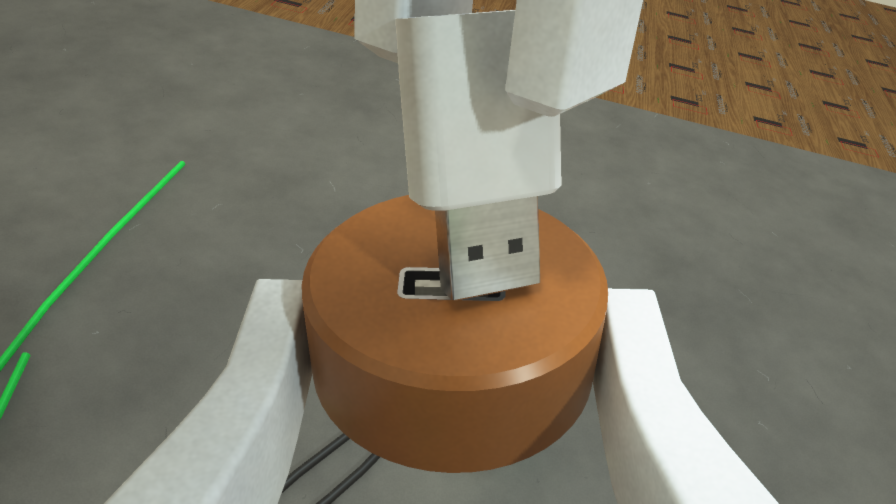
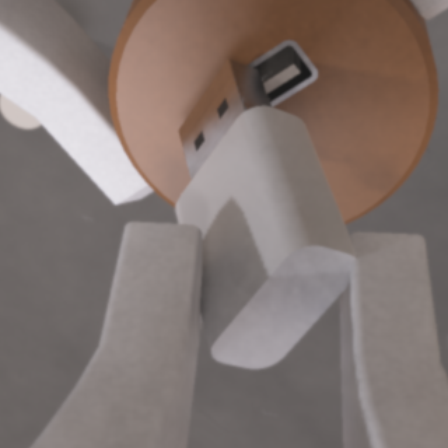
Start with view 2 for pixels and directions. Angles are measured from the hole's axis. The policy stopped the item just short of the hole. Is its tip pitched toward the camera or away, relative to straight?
Its tip is pitched toward the camera.

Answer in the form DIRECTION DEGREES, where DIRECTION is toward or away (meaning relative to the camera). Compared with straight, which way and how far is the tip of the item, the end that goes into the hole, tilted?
toward 10.9

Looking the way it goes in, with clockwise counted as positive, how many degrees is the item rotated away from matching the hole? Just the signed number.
-21.9

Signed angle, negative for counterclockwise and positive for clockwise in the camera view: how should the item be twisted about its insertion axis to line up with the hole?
21.9°

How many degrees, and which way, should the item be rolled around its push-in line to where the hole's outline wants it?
21.9° clockwise.

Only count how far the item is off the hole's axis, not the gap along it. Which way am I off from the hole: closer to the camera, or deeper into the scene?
Deeper into the scene.

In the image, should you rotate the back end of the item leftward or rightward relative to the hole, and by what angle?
Leftward, 17.0°

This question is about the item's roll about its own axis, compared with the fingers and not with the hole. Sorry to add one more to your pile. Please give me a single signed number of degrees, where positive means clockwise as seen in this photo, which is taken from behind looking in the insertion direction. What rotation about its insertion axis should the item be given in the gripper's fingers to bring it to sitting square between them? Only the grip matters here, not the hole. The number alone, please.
-32.1

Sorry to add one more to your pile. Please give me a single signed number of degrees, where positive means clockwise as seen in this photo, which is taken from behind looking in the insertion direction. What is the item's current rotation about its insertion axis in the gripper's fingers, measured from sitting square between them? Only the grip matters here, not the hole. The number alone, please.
32.1

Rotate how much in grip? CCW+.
+32.1°

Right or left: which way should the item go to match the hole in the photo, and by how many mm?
Right, 4.8 mm

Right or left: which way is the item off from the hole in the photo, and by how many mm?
Left, 4.8 mm

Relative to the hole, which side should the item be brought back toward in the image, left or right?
Right
